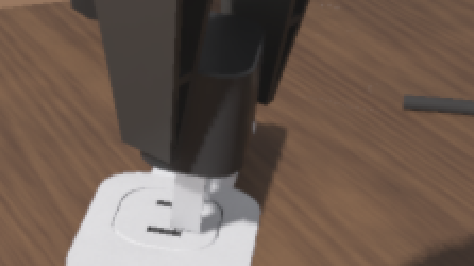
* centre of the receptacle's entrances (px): (168, 217)
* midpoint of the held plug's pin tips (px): (190, 212)
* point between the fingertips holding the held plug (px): (200, 121)
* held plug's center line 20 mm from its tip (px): (199, 131)
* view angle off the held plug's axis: 57 degrees
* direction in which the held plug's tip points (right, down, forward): [-0.13, 0.91, 0.39]
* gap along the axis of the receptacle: 1 mm
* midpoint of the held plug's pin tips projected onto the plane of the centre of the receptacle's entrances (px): (189, 218)

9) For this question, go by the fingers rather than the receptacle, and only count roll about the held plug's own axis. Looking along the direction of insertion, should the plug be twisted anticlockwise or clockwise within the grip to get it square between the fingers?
clockwise

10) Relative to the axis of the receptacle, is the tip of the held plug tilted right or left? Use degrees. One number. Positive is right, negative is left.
2

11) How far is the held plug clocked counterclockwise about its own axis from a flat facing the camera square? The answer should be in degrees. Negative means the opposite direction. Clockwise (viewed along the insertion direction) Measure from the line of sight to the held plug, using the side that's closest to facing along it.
-7

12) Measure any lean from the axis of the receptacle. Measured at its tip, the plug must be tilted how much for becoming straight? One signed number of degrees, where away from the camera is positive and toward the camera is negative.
-6°

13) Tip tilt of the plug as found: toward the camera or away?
As found, the tip is tilted 6° away from the camera.
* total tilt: 6 degrees
